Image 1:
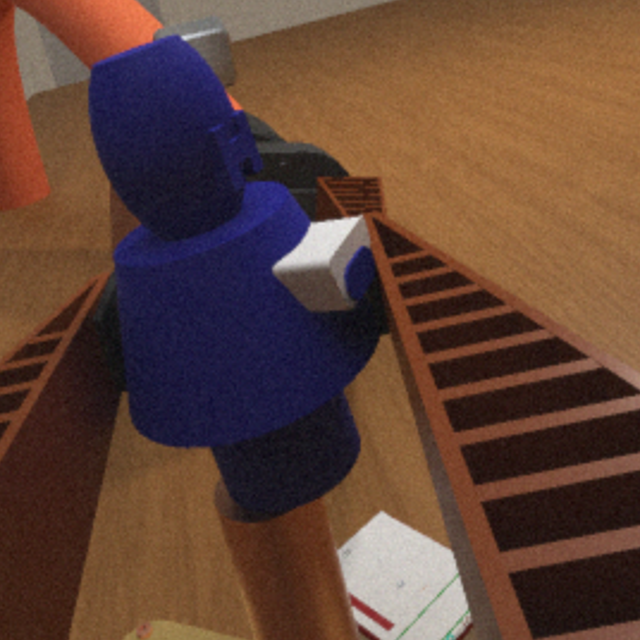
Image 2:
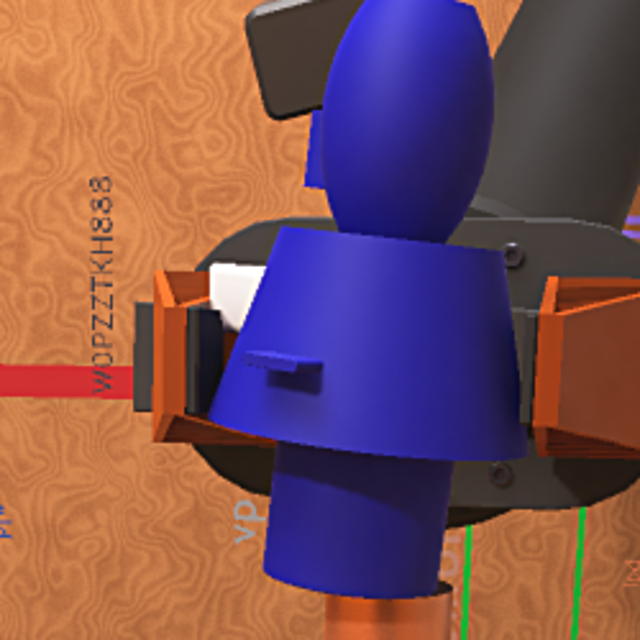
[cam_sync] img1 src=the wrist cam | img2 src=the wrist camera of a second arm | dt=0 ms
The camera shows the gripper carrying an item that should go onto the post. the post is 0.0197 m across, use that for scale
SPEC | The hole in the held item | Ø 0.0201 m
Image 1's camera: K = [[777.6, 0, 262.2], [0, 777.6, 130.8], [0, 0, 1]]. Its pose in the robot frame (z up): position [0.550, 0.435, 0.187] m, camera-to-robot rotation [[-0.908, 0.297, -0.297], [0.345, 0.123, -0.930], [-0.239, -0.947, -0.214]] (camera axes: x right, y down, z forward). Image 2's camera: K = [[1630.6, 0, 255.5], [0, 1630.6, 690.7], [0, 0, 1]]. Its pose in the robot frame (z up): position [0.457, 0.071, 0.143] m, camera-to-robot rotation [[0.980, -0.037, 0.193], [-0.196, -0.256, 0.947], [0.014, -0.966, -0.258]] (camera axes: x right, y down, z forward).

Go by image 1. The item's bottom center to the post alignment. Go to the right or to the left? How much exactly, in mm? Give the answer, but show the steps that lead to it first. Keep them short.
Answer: Bottom at (293, 459), post at (264, 483)
Gap along the axis ≈ 1.4 mm
Pushed straight on, it lands at (294, 466)
Its miss has a component of 33.8 px to the right
Scale that way ≈ 5.37 px/mm
Offset = 33.8 / 5.37 = 6.3 mm
Answer: left, 6.3 mm
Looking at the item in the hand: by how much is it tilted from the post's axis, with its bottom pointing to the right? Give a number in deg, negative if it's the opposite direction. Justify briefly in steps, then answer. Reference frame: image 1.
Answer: Bottom at (293, 459)
50 mm back along its center line: (201, 222)
If it were straight, that would be at (227, 214)
The difference has a component of 26.7 px to the left
At about 5.74 px/mm, that's 26.7 / 5.74 = 4.7 mm
Its tail end leans asin(4.7 / 50) = 5° that way, so its bottom points to the right
Answer: 5
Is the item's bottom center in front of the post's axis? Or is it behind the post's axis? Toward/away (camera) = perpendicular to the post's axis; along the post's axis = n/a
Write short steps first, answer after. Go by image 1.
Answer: Image 1: bottom at (293, 459), post at (264, 483)
Image 2: bottom at (349, 578), post at (389, 585)
Let g be the gap along the axis, d the offset away from image 1's camera, and s the offset to the right in image 1
s ≈ 6.3 mm
In image 1 it looks 2.3 mm out along the axis: 0.81 g + 0.59 d - 0.01 s = 2.3
In image 2 it looks 0.9 mm out along the axis: 0.98 g - 0.19 d - 0.01 s = 0.9
Solving: g = 1.4 mm, d = 2.1 mm
Answer: behind
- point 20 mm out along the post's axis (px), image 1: (238, 389)
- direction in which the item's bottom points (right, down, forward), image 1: [0.33, 0.92, 0.21]
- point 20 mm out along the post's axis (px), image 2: (393, 455)
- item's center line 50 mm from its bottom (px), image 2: (391, 240)
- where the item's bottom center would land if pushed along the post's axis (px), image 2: (349, 587)
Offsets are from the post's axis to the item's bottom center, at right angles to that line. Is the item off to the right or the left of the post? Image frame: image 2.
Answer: It's off to the left.
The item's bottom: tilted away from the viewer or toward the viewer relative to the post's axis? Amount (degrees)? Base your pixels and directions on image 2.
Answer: 0°
